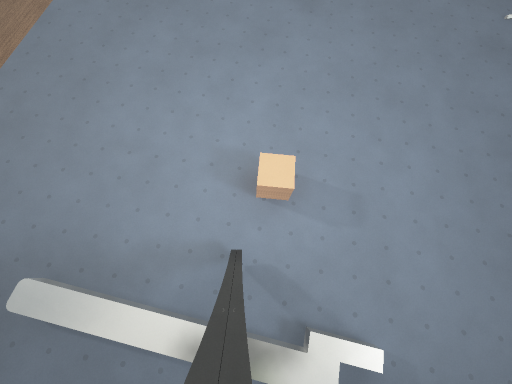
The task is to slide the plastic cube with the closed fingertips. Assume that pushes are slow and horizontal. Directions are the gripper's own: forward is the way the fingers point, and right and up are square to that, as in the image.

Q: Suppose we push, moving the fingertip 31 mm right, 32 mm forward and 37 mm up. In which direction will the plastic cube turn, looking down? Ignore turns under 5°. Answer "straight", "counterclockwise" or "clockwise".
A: counterclockwise
